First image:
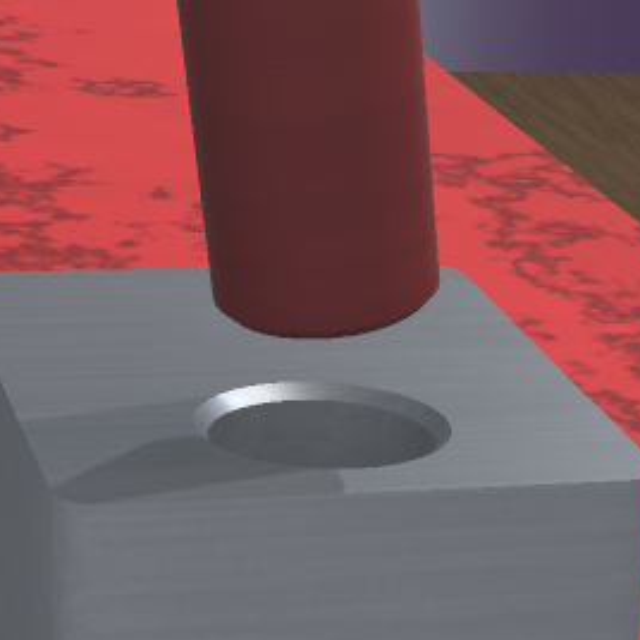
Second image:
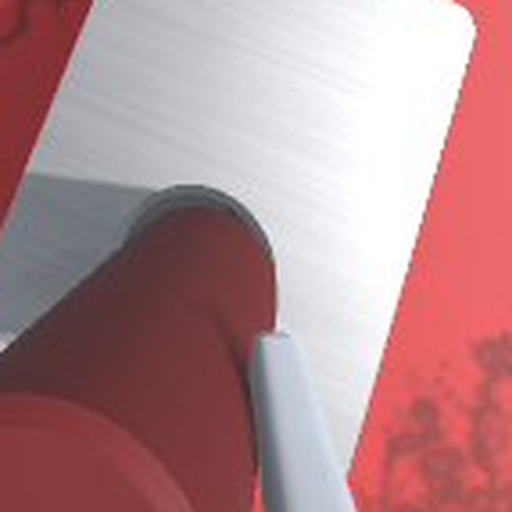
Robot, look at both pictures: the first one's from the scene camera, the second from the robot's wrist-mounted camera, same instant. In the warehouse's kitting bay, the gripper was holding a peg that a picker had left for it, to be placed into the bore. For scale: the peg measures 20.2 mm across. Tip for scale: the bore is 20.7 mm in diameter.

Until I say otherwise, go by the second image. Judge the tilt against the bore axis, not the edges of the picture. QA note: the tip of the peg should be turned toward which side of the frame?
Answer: Left
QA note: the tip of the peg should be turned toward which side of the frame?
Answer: Left
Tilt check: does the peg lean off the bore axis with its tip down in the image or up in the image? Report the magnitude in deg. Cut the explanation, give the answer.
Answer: 0 degrees
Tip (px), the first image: (327, 298)
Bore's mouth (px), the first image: (323, 423)
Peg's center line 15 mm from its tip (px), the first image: (312, 135)
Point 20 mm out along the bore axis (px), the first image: (331, 207)
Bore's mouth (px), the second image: (191, 276)
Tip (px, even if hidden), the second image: (198, 290)
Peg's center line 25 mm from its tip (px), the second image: (177, 330)
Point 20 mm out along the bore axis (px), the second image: (203, 302)
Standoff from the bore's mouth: 11.7 mm
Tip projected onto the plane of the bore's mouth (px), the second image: (191, 276)
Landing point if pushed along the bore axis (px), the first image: (323, 423)
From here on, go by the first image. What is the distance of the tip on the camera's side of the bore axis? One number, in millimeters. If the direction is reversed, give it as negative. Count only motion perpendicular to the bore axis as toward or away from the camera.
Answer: 0.0
